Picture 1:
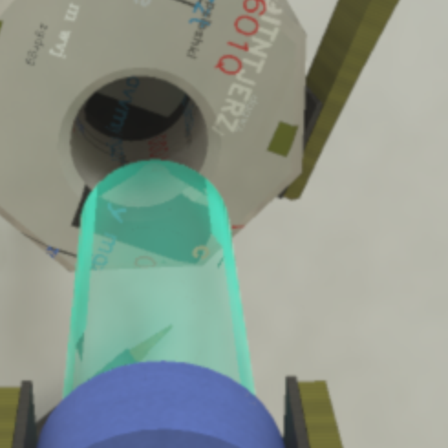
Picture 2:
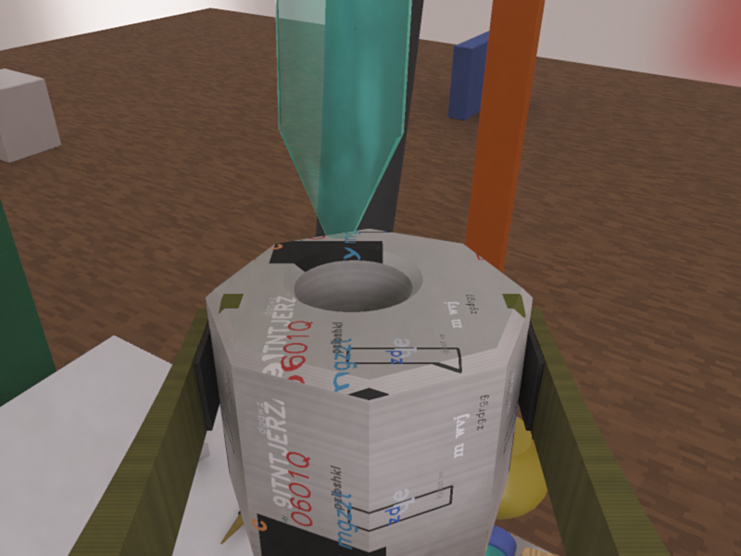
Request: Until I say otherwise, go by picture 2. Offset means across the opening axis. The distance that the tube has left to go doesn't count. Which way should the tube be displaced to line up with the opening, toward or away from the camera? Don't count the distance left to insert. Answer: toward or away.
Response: toward

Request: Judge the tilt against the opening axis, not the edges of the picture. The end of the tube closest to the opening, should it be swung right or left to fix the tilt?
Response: It should be swung right.

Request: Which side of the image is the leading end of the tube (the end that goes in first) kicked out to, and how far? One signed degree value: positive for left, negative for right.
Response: 2°

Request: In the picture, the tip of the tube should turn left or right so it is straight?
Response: right

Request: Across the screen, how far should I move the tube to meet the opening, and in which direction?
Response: 2.5 mm to the right

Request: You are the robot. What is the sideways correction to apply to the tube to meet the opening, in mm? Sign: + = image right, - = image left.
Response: +2.5 mm
